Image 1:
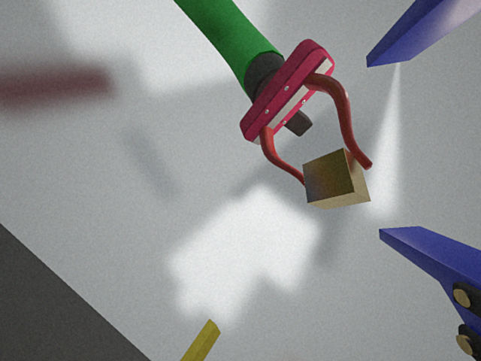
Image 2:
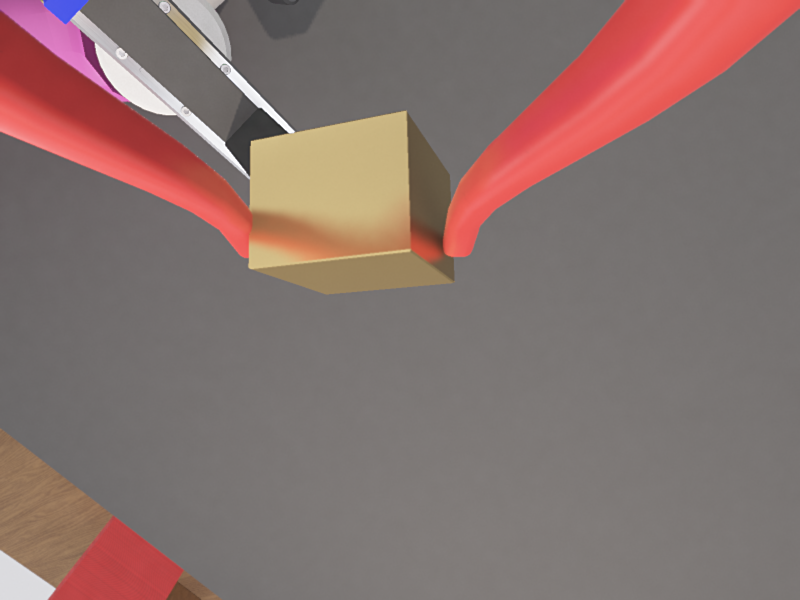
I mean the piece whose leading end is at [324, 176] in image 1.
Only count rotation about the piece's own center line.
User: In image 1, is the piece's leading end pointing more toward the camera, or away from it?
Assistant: Toward
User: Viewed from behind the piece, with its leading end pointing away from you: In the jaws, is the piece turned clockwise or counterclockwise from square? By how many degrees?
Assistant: 18 deg counterclockwise
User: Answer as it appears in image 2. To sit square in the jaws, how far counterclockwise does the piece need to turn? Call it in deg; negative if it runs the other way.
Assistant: -18
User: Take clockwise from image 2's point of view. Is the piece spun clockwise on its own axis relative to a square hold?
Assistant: No
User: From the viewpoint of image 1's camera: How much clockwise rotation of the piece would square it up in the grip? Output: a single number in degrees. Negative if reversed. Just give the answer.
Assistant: -18
